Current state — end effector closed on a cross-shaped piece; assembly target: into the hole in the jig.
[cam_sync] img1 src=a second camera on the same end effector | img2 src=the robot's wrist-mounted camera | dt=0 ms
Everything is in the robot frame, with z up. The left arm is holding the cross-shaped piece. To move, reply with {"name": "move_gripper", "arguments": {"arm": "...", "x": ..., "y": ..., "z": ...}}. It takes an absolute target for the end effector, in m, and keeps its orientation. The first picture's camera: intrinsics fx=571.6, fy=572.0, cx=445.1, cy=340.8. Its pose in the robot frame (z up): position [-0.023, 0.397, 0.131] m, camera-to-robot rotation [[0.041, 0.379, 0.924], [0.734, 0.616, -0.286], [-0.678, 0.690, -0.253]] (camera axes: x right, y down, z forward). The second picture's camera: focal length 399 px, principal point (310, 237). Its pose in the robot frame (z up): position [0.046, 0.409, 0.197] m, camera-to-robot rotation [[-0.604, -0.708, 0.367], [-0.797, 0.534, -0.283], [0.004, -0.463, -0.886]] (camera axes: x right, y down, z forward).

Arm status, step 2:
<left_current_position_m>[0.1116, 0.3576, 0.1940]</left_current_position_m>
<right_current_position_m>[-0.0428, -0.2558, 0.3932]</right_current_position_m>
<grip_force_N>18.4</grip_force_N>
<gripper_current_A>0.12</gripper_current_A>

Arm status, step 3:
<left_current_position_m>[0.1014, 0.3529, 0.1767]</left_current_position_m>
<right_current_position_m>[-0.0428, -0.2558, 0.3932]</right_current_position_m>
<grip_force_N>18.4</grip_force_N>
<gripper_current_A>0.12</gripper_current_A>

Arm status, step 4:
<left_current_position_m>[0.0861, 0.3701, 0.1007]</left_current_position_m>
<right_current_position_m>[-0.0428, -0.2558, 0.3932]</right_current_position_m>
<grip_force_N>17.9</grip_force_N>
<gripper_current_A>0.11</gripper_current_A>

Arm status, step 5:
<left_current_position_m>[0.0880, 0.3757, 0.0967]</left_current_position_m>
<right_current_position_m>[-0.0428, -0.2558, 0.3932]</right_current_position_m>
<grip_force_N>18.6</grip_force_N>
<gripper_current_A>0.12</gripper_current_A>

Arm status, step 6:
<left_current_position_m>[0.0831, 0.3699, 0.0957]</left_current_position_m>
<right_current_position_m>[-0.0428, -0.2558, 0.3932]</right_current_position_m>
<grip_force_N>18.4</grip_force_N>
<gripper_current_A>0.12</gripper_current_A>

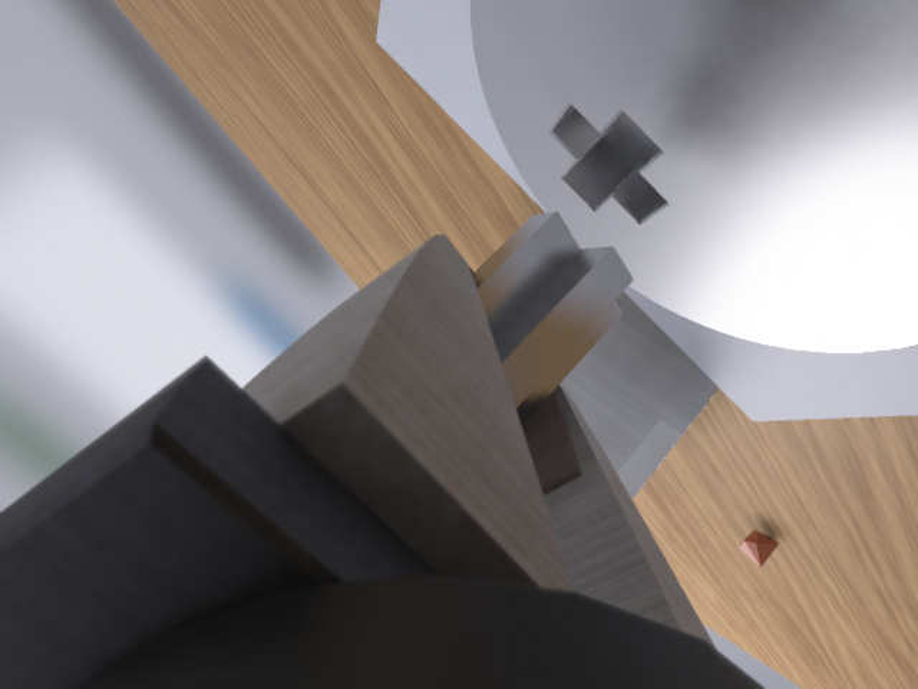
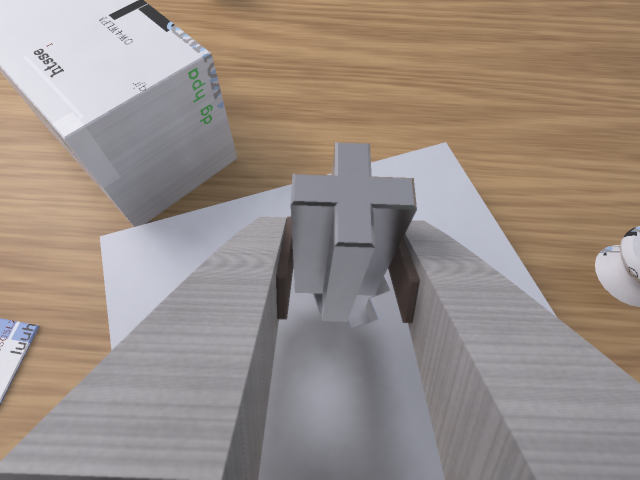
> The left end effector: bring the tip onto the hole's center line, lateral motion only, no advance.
{"name": "move_gripper", "arguments": {"arm": "left", "x": 0.0837, "y": 0.3592, "z": 0.0957}}
